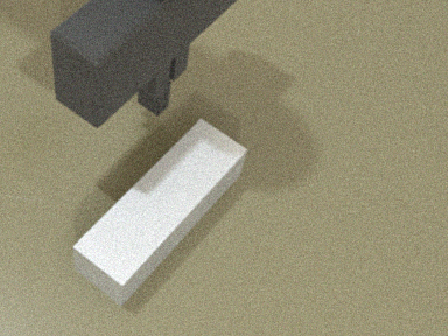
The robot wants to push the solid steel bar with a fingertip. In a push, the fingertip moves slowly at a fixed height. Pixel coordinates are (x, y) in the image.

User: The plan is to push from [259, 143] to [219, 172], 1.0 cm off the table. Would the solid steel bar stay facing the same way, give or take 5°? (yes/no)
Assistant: yes
